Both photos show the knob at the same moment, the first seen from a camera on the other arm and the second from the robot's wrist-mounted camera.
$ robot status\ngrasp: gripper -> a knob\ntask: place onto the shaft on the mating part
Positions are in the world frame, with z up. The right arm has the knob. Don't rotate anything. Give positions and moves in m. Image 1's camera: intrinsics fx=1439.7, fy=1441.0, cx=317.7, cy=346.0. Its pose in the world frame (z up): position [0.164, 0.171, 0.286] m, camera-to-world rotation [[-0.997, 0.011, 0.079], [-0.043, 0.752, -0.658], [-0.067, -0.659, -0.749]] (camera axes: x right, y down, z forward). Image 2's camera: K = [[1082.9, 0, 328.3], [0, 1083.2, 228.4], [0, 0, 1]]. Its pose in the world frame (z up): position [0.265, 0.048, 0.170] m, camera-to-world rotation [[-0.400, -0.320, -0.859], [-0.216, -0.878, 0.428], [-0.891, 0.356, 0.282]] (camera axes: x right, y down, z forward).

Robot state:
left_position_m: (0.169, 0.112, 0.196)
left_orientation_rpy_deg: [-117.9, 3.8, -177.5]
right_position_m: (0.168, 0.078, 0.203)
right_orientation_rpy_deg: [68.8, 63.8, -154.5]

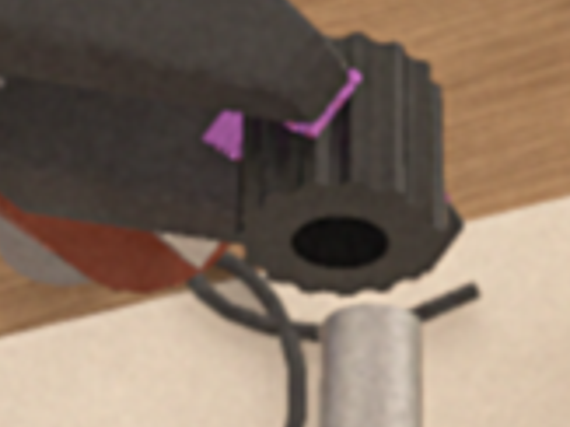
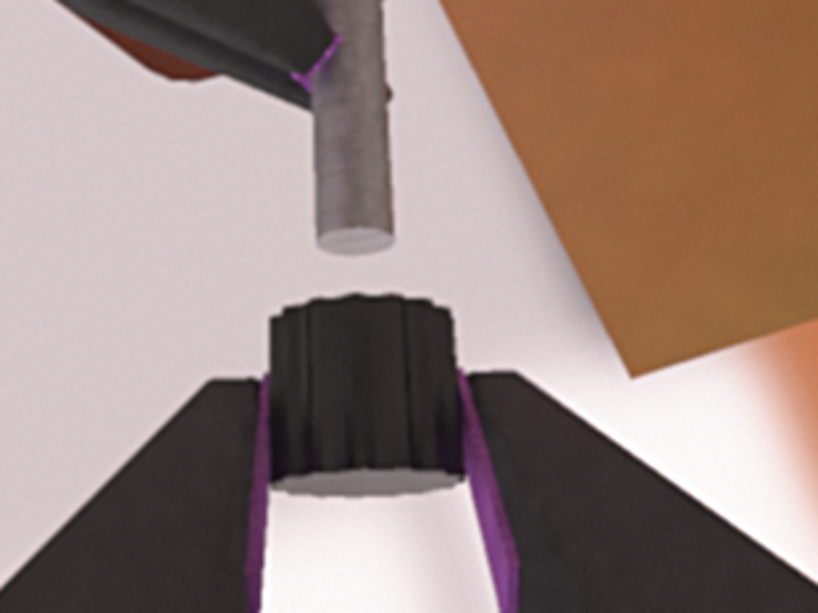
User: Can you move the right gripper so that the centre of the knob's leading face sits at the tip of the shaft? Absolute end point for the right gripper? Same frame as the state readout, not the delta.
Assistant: (0.165, 0.087, 0.202)

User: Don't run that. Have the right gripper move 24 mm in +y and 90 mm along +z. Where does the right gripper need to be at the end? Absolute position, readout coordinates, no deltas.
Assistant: (0.168, 0.102, 0.293)
